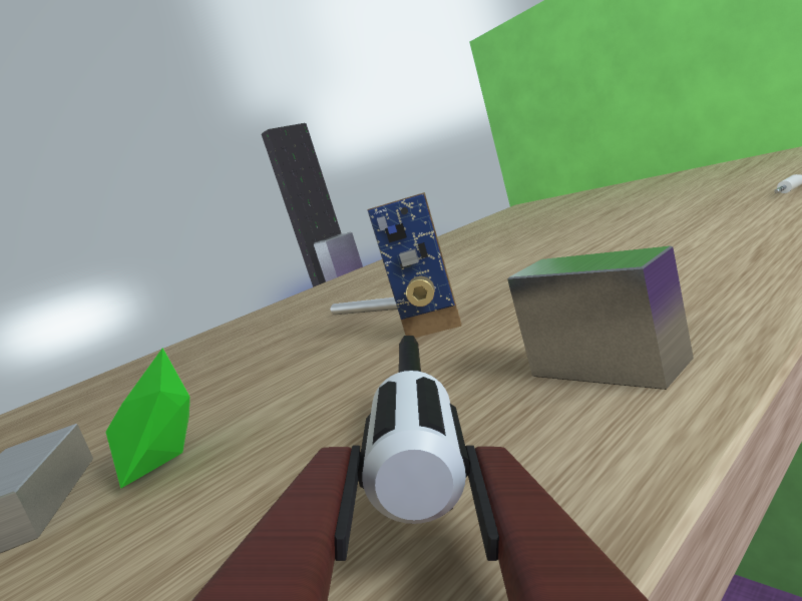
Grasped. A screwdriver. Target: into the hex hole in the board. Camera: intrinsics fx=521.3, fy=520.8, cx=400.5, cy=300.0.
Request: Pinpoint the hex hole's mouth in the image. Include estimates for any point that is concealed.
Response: (419, 293)
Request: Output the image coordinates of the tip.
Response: (408, 343)
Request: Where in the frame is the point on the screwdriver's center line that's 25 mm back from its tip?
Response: (409, 362)
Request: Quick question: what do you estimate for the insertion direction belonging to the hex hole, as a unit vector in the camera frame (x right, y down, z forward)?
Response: [0.10, -0.24, 0.97]
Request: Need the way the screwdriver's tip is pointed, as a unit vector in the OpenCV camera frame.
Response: [0.00, -0.21, 0.98]
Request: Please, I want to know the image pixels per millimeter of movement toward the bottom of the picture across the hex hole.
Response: 1.7
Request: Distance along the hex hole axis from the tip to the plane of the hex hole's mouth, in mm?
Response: Unclear when looking along the axis: probably 76 to 107 mm. A side view would help.
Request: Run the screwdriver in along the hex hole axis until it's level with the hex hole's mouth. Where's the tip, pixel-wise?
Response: (420, 295)
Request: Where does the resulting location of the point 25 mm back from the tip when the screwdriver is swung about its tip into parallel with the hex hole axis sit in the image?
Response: (403, 364)
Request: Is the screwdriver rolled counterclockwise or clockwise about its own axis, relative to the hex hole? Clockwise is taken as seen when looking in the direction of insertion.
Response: clockwise
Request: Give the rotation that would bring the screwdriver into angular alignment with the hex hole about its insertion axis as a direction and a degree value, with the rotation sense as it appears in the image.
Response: anticlockwise 16.3 deg
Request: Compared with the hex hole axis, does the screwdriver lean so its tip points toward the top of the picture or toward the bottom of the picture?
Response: down
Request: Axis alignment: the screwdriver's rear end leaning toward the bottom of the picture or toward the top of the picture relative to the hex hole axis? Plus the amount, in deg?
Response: 1.9 degrees up
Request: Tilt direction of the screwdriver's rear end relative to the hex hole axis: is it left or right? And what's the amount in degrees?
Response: 5.3 degrees right
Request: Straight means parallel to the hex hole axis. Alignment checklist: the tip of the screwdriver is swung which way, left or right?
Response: left
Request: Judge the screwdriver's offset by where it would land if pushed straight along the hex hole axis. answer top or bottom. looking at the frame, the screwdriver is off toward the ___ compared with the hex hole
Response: bottom
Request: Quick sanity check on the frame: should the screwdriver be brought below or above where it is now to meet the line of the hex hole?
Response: Above
